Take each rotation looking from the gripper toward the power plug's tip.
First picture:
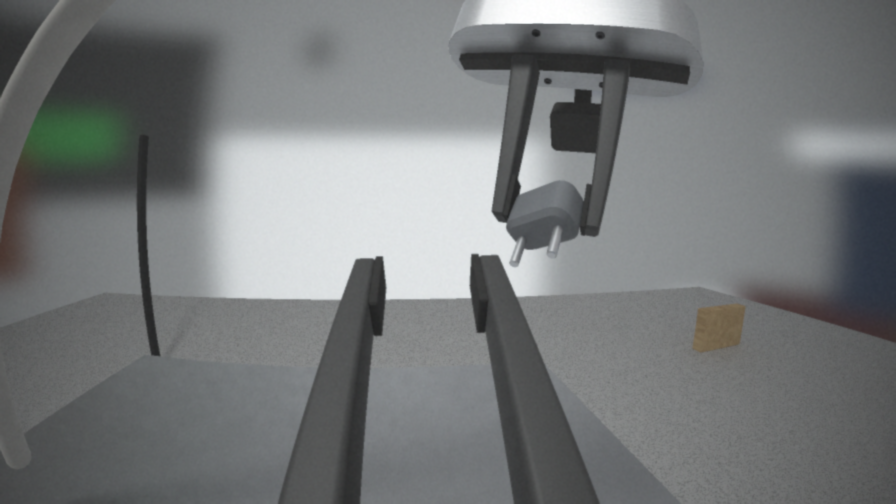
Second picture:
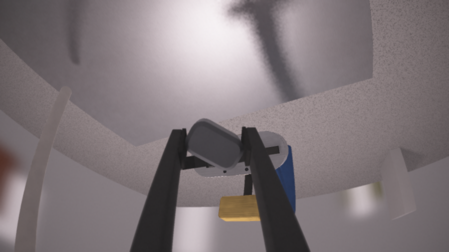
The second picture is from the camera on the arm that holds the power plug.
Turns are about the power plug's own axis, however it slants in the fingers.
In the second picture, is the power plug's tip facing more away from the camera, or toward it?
Away

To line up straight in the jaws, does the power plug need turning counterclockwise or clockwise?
Counterclockwise

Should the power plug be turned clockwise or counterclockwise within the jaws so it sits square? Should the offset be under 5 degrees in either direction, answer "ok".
Counterclockwise
